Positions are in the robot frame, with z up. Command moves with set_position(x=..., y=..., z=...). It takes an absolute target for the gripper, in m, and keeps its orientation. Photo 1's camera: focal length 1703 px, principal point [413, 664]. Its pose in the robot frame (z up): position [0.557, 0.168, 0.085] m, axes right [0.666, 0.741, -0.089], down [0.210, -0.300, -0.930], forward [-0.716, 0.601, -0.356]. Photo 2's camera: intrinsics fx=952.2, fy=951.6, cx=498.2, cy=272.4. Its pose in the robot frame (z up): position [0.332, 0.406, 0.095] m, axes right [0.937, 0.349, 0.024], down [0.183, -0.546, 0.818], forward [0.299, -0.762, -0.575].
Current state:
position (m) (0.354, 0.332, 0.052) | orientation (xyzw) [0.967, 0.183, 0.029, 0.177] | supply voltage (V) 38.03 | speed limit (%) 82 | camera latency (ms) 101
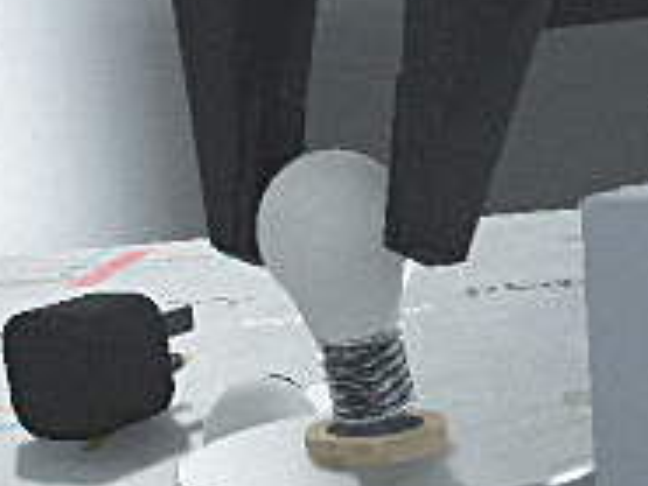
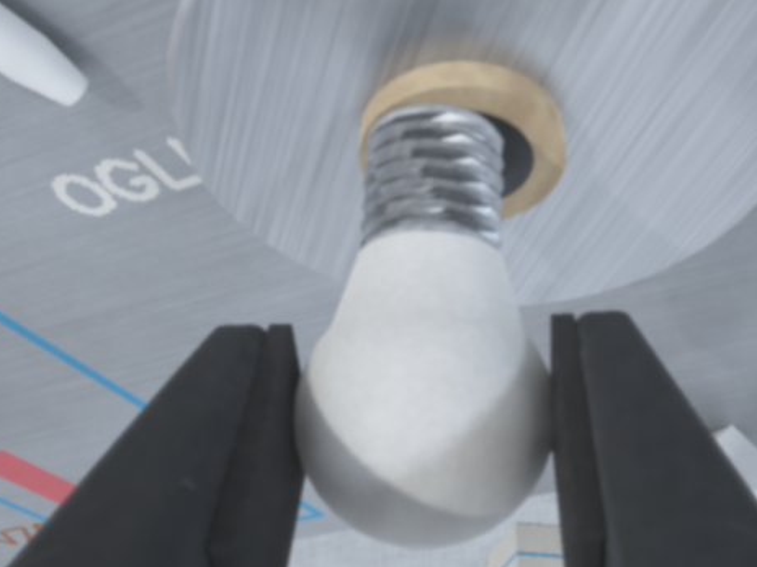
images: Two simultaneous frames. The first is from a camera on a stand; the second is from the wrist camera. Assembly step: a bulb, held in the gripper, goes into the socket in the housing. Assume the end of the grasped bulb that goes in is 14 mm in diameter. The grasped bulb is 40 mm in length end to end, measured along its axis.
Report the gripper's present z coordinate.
0.052 m
